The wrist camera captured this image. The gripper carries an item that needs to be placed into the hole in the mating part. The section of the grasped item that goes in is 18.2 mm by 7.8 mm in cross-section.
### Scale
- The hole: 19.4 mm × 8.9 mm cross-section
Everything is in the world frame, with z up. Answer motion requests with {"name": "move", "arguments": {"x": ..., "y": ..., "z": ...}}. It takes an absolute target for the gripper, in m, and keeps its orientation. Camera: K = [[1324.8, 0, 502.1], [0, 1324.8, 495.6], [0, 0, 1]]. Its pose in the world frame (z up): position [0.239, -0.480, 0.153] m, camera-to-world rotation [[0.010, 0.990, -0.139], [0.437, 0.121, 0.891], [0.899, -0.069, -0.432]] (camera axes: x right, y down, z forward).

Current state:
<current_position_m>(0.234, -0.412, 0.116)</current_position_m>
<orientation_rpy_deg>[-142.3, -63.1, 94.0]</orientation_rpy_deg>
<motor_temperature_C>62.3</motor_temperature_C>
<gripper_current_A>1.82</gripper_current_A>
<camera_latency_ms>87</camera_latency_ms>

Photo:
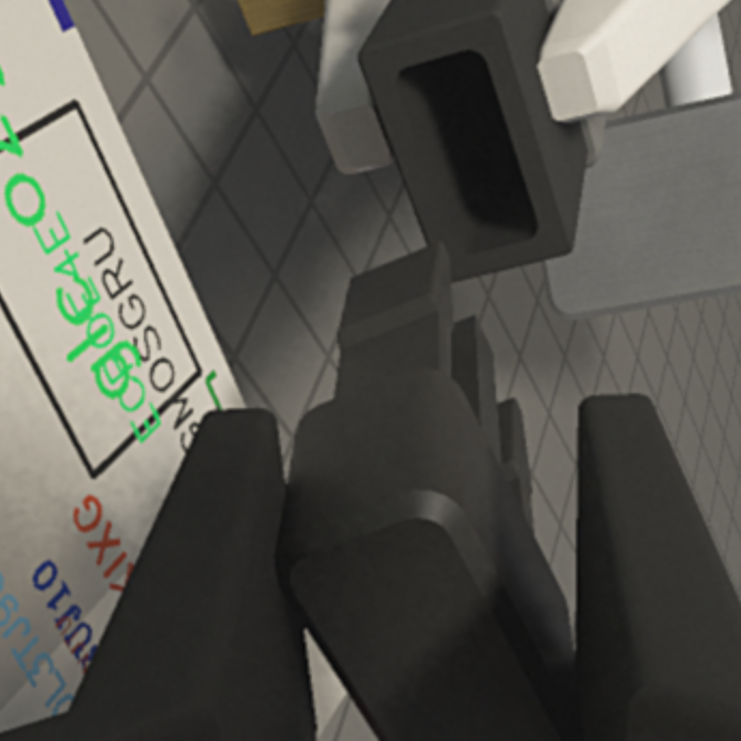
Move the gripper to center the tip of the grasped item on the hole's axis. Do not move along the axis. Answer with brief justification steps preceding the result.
Now at (0.234, -0.412, 0.116)
Move by (-0.003, -0.003, 0.000)
x: 0.234 - 0.003 = 0.231
y: -0.412 - 0.003 = -0.415
z: 0.116 + 0.000 = 0.116
Answer: {"name": "move", "arguments": {"x": 0.231, "y": -0.415, "z": 0.116}}

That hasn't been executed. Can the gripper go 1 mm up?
{"name": "move", "arguments": {"x": 0.234, "y": -0.412, "z": 0.117}}
